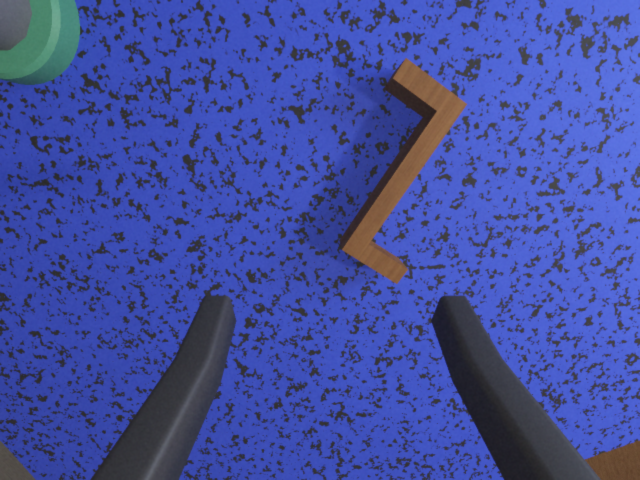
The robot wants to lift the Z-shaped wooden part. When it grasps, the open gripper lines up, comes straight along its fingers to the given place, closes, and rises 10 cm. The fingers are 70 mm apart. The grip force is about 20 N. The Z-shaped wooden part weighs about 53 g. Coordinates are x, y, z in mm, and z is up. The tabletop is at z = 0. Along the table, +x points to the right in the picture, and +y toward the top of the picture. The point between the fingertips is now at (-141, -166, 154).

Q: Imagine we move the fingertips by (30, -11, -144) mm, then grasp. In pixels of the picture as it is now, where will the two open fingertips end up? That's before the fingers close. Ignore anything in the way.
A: (318, 239) and (404, 239)

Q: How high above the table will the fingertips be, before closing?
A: 9 mm

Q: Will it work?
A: Yes

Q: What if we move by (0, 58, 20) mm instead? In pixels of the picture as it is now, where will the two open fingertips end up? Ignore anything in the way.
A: (194, 126) and (489, 128)

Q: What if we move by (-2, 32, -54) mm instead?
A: (254, 198) and (396, 199)
